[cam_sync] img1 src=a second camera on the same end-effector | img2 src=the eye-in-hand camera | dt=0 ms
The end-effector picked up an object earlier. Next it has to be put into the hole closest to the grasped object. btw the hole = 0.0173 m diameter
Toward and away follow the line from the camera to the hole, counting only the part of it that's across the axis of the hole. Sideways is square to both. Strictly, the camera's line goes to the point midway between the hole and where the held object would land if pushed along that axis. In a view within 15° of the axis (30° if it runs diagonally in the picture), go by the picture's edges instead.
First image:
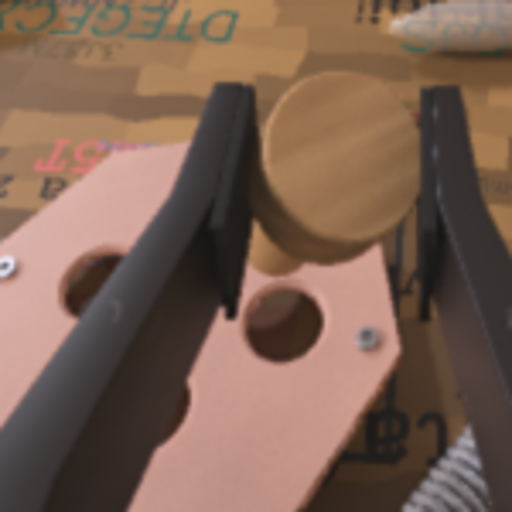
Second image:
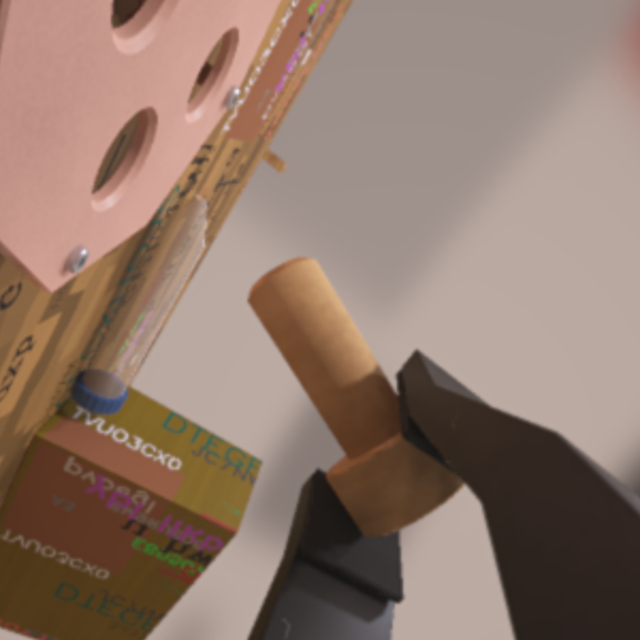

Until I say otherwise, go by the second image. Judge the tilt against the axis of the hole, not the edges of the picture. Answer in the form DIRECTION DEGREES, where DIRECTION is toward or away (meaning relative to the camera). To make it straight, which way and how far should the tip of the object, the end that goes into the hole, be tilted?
toward 15.7

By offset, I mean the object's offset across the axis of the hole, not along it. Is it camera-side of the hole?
Yes.

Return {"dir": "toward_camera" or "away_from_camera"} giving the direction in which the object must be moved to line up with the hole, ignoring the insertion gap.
{"dir": "away_from_camera"}

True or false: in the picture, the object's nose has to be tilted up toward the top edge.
False

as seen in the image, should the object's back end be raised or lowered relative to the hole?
it should be raised.

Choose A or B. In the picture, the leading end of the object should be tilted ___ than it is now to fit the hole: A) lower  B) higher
A
